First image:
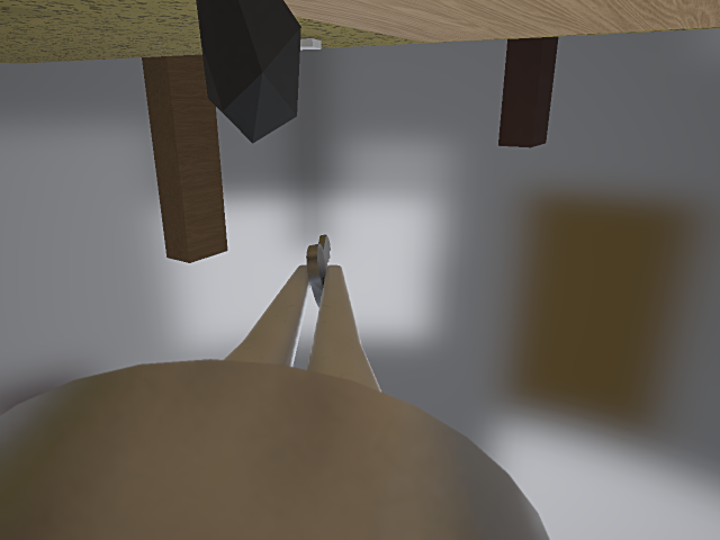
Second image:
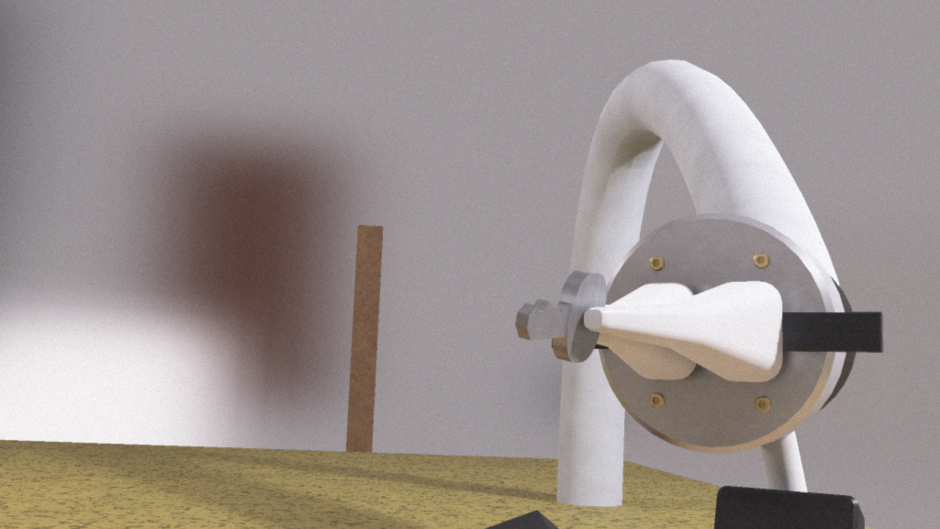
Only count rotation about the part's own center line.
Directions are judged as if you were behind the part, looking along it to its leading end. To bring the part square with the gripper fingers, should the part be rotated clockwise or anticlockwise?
clockwise
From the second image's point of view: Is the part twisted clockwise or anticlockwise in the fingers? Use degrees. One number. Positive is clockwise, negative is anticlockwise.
12
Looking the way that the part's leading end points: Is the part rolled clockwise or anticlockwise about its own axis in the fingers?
anticlockwise
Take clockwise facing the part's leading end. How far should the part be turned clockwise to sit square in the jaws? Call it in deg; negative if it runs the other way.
-12
